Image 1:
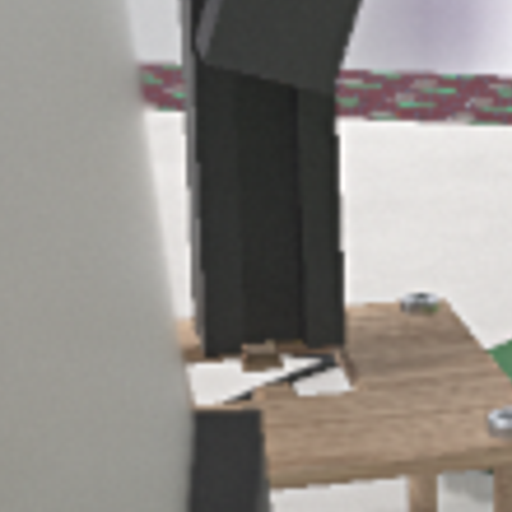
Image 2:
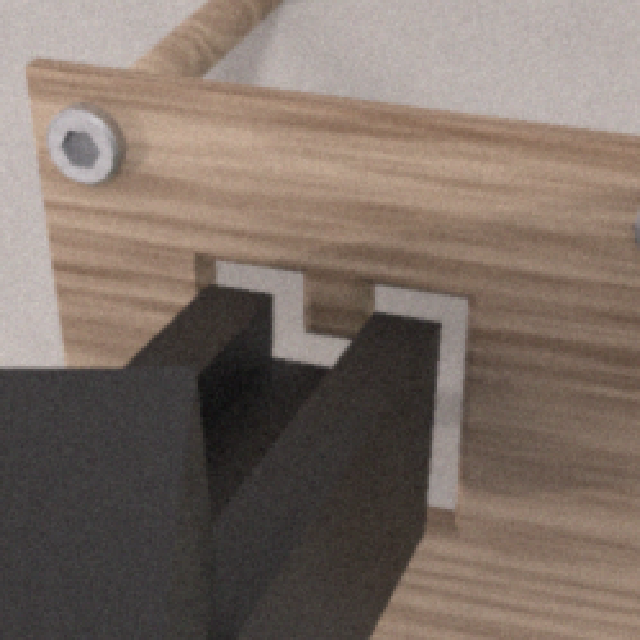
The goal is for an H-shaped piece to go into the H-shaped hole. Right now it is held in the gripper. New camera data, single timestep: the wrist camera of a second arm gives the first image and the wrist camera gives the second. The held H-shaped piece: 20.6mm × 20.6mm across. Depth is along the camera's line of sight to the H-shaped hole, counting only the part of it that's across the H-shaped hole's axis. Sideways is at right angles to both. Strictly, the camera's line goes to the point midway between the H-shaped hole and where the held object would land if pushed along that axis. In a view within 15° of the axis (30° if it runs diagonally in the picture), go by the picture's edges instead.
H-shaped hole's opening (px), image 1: (268, 367)
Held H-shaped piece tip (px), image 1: (267, 335)
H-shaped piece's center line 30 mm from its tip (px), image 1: (259, 136)
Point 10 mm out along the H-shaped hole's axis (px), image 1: (266, 302)
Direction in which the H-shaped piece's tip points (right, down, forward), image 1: [0.04, 1.00, 0.03]
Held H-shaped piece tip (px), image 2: (320, 411)
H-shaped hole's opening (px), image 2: (333, 400)
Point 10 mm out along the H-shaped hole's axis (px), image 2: (297, 459)
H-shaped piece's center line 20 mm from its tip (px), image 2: (239, 522)
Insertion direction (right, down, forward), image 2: [0.28, -0.61, 0.74]
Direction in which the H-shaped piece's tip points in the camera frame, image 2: [0.28, -0.54, 0.80]
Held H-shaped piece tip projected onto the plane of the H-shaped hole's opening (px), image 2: (335, 386)
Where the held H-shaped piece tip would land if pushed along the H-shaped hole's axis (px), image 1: (268, 364)

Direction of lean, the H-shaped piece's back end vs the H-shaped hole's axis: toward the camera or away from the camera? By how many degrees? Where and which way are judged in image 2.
Toward, 5°

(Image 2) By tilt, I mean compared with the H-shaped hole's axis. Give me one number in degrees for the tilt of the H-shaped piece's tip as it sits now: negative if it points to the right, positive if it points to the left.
-3°

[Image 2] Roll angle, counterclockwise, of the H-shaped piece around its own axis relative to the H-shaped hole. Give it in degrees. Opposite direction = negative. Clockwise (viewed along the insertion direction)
0

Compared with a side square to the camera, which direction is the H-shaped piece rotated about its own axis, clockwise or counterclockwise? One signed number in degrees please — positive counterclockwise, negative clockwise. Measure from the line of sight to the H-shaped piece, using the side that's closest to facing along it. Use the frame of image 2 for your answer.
30

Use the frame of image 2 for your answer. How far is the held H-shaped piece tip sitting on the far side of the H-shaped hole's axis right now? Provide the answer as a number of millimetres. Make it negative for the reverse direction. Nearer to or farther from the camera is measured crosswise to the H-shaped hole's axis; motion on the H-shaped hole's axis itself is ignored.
-1

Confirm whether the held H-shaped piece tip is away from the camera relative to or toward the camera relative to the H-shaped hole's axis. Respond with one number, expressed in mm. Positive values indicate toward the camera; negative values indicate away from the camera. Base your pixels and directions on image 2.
1

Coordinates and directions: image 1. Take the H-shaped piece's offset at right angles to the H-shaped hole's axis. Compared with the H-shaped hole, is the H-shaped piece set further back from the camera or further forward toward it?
Further back

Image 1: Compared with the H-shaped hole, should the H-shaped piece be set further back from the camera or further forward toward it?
Further forward
